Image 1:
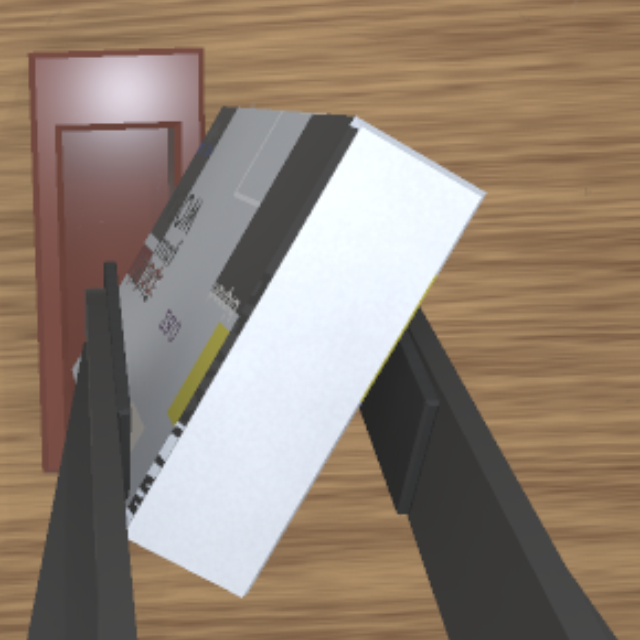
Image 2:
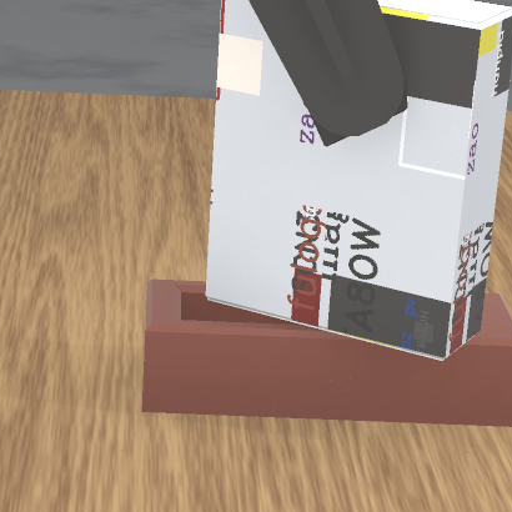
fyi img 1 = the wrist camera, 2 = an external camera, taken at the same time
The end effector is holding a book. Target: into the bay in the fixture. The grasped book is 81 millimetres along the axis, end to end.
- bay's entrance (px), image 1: [122, 285]
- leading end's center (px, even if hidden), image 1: [187, 261]
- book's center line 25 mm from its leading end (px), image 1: [212, 284]
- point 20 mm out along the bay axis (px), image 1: [130, 305]
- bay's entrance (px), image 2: [315, 307]
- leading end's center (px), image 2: [340, 317]
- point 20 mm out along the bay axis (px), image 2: [320, 232]
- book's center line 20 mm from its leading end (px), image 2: [347, 241]
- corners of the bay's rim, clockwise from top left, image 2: [181, 286], [442, 297], [455, 329], [181, 317]
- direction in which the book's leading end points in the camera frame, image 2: [-0.05, 0.91, 0.40]
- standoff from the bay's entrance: 2.5 mm
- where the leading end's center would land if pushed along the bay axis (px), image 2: [340, 327]
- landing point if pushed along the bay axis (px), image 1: [186, 259]
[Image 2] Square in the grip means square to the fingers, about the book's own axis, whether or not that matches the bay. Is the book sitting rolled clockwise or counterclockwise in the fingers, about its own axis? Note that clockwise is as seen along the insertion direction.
clockwise
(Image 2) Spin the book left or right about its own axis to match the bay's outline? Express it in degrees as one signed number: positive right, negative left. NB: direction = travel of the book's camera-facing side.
+31.1
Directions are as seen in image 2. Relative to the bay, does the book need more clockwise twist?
No.
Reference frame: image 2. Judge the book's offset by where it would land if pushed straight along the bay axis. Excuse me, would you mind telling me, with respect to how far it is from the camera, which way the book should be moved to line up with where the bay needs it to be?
Farther from the camera
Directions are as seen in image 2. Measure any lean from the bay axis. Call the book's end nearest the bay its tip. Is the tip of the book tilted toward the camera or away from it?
away
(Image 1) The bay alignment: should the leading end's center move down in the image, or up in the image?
down
